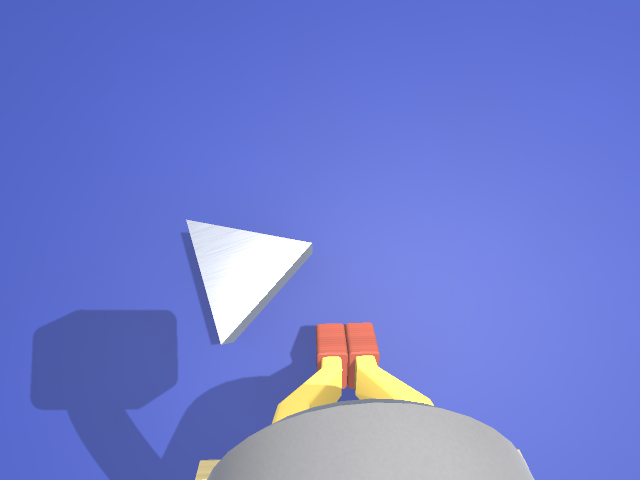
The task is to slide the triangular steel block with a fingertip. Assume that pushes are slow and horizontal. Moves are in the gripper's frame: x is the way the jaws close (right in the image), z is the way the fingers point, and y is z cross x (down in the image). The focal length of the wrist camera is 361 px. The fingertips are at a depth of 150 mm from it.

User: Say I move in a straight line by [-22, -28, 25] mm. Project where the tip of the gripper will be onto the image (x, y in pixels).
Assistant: [290, 252]

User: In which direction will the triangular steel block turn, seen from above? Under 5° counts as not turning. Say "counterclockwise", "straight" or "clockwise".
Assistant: counterclockwise

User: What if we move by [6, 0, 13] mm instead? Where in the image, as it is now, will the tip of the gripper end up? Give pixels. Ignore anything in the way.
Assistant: [354, 319]

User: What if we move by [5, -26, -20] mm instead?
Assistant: [367, 324]

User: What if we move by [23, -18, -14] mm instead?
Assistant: [411, 329]
